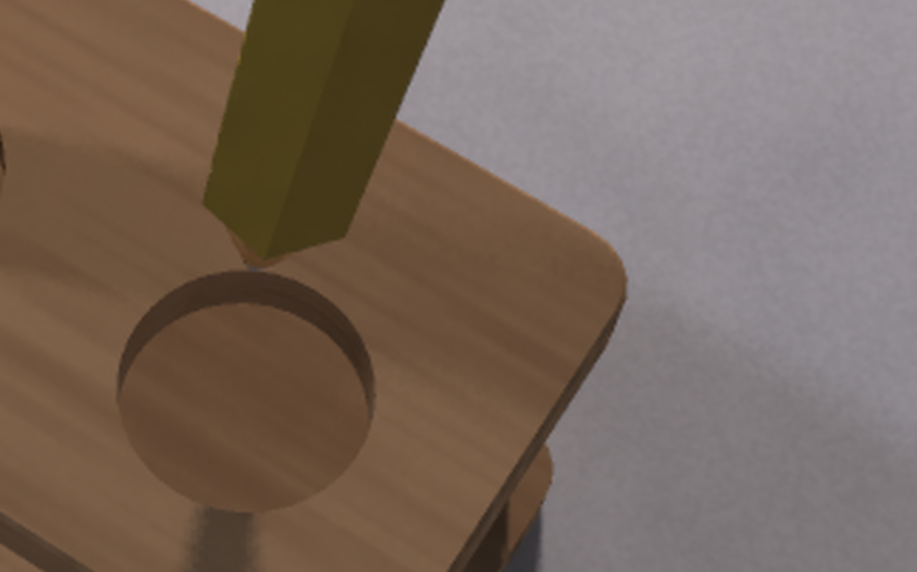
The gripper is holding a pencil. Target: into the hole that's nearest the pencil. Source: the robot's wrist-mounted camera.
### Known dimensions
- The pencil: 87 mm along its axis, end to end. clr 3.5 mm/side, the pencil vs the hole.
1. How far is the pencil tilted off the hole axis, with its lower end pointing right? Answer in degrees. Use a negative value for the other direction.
-4
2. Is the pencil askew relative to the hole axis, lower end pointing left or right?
left
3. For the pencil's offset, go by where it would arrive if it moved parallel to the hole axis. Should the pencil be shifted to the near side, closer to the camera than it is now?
Yes
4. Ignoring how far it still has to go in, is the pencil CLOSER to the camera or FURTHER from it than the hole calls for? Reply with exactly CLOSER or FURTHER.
FURTHER
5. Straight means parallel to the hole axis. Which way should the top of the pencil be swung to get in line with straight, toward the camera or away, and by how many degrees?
Away from the camera, 5°
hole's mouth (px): [245, 389]
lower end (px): [254, 265]
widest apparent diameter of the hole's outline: 259 px
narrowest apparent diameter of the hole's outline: 240 px
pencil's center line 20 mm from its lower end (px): [285, 172]
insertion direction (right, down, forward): [0.06, 0.39, 0.92]
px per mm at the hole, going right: 14.6
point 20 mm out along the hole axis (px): [257, 278]
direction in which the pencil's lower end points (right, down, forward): [0.00, 0.30, 0.95]
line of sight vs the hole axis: 20°
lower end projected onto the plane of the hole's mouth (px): [252, 278]
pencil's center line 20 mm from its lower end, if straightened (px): [267, 142]
